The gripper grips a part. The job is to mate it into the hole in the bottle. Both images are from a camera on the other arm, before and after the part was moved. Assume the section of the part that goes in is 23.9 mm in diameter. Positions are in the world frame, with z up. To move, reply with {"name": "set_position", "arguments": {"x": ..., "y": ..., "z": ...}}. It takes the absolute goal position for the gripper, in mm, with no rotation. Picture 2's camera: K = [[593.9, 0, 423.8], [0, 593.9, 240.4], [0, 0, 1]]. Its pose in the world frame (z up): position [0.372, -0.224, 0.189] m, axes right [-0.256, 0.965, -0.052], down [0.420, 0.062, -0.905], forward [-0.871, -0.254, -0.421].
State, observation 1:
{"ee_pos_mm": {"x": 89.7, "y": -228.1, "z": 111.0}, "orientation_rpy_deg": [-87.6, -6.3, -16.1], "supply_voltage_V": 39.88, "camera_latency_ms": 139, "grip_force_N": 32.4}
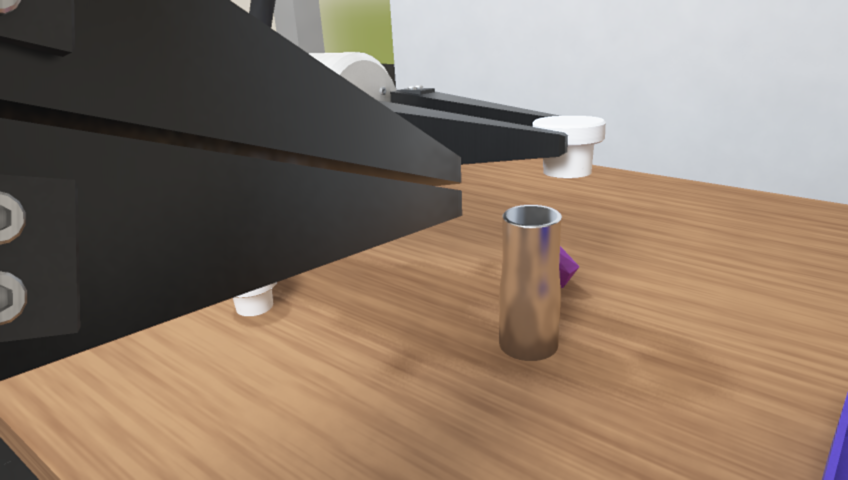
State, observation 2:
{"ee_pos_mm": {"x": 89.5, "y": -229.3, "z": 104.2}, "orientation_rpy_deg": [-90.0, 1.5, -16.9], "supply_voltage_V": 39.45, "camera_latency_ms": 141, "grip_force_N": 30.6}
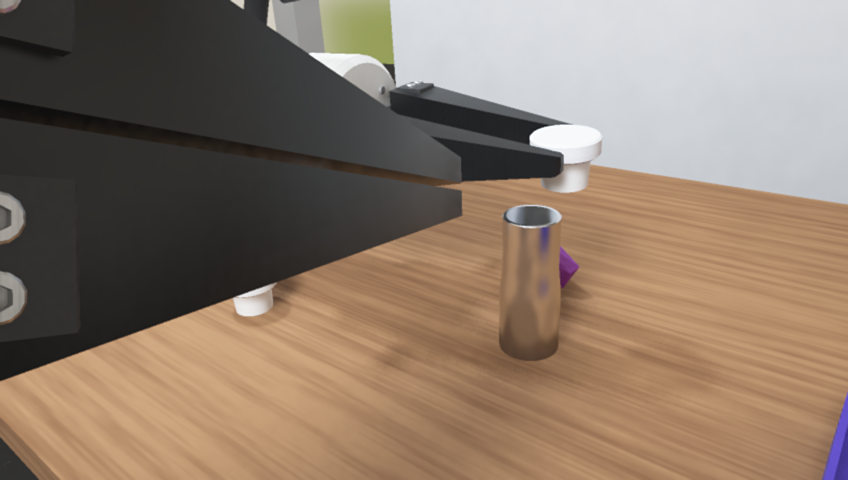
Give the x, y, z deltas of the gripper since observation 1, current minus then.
{"x": -0.2, "y": -1.2, "z": -6.8}
